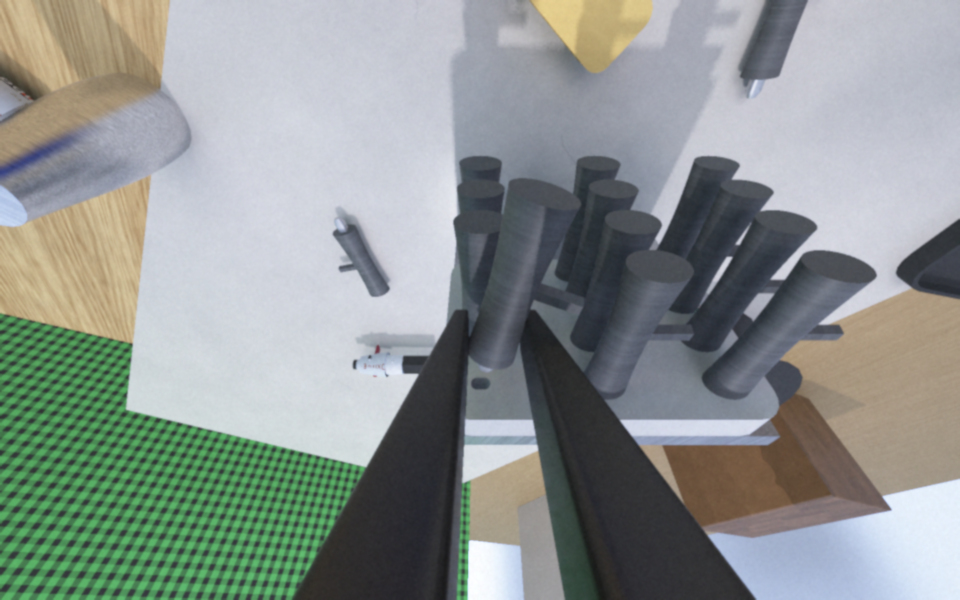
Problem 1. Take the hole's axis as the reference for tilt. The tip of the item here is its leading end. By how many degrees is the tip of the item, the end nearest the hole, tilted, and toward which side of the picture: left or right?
11° to the left

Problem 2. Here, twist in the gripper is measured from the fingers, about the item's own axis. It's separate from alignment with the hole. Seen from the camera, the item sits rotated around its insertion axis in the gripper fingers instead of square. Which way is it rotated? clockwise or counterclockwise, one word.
clockwise

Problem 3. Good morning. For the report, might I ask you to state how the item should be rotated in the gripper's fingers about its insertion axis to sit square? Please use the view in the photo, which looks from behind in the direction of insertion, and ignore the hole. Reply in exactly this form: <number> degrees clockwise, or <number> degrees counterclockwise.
17 degrees counterclockwise

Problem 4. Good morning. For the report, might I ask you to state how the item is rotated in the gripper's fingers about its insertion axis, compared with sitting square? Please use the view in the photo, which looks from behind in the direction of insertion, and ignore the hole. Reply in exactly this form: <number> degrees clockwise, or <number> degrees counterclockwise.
17 degrees clockwise

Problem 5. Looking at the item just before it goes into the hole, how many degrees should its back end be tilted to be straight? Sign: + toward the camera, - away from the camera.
+3°

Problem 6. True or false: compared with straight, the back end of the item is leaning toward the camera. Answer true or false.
false

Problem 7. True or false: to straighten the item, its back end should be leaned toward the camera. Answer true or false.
true

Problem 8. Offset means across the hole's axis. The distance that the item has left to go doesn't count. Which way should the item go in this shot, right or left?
It should go left.

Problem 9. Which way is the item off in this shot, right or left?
It's off to the right.

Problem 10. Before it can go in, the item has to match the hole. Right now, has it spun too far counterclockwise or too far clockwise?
clockwise

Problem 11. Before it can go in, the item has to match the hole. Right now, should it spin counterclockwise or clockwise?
counterclockwise

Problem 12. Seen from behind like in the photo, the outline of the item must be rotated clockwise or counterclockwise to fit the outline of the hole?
counterclockwise
